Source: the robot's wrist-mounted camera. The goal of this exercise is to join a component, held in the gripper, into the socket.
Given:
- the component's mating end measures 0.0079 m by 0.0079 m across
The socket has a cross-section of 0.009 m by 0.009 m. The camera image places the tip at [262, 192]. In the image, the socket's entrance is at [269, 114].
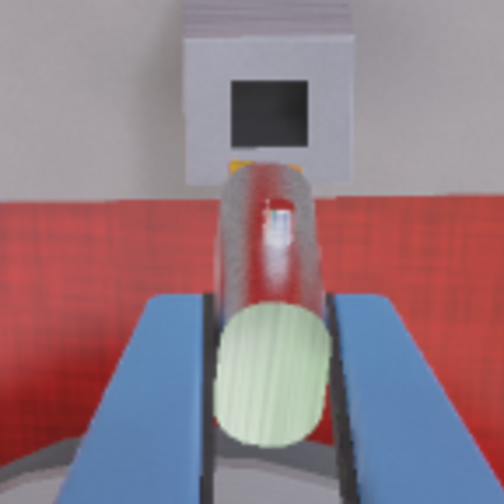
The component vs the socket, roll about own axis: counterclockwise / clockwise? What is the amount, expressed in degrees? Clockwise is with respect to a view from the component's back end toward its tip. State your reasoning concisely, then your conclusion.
Across its tip, its midline runs from [226, 189] to [297, 195]
Matched to the socket, that would run from [226, 193] to [297, 192]
So it's rolled about 6° clockwise
=> 6° clockwise

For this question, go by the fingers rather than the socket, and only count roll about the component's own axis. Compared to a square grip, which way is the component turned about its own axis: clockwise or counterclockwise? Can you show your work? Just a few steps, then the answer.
Across its tip, its midline runs from [226, 189] to [297, 195]
Square in the fingers, that would run from [226, 192] to [297, 192]
So it's rolled about 5° clockwise
=> Clockwise

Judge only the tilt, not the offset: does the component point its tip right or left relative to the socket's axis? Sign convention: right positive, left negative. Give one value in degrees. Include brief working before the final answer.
Tip at [262, 192]
30 mm back along its center line: [270, 349]
If it were straight, that would be at [273, 370]
The difference has a component of 1.0 px left
At about 10.75 px/mm, that's 1.0 / 10.75 = 0.1 mm
Its back end leans asin(0.1 / 30) = 0° that way
=> 0

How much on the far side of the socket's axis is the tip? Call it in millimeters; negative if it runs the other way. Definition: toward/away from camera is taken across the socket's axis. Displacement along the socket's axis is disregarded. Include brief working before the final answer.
Tip at [262, 192], socket at [269, 114]
Gap along the axis ≈ 10.1 mm
Pushed straight in, it lands at [259, 145]
Its miss has a component of 30.3 px farther from the camera
Scale that way ≈ 7.42 px/mm
Offset = 30.3 / 7.42 = 4.1 mm
=> 4.1

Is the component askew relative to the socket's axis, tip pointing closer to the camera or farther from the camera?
Farther

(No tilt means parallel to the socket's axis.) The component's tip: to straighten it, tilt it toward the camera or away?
Toward, by 4°.

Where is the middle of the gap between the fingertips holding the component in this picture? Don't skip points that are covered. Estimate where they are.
[268, 308]

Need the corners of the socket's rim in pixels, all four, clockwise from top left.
[230, 80], [308, 79], [307, 147], [231, 148]

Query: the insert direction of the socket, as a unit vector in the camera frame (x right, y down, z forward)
[-0.01, -0.38, 0.93]
